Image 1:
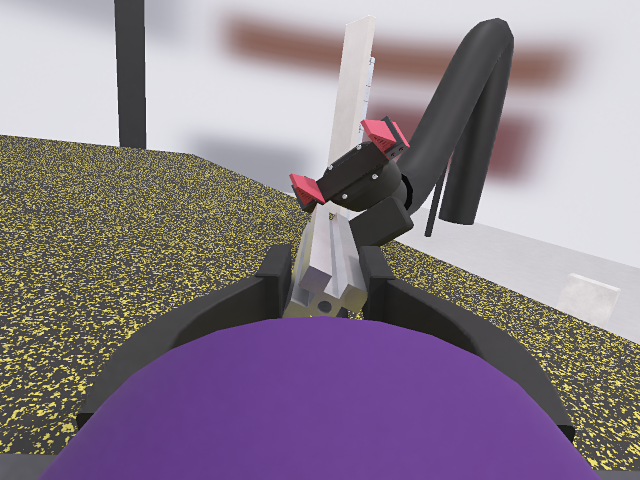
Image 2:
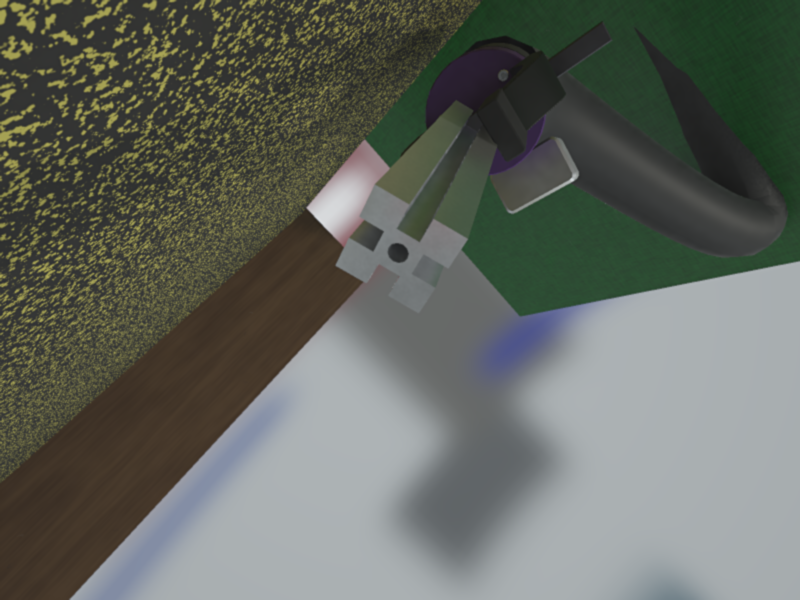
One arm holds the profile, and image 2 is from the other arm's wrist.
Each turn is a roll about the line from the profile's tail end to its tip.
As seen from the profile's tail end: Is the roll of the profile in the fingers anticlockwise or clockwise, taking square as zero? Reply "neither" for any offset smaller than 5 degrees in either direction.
Clockwise
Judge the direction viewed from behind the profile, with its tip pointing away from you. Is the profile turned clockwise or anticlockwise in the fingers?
Clockwise
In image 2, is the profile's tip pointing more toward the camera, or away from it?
Toward
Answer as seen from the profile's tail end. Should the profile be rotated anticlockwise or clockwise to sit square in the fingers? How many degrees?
Anticlockwise, 26 degrees
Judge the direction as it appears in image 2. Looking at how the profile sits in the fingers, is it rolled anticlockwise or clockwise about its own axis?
Anticlockwise
